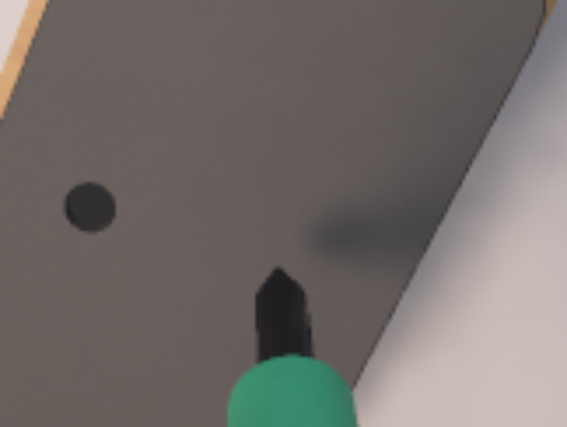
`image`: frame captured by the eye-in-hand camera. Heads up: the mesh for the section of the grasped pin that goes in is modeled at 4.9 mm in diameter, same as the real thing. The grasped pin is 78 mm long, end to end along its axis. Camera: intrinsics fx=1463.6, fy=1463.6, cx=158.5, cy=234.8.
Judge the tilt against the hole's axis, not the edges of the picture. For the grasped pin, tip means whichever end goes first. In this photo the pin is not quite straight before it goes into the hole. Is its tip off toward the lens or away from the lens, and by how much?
Toward the lens, 2°
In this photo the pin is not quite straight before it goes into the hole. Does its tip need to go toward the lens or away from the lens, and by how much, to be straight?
Away from the lens, 2°
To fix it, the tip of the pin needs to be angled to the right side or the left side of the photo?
It needs to be angled to the right side.
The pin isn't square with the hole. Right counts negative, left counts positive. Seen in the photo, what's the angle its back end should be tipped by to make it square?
5°
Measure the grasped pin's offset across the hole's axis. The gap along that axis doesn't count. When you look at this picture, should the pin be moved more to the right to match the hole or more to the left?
left
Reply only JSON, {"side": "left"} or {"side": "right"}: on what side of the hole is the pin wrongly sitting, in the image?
{"side": "right"}
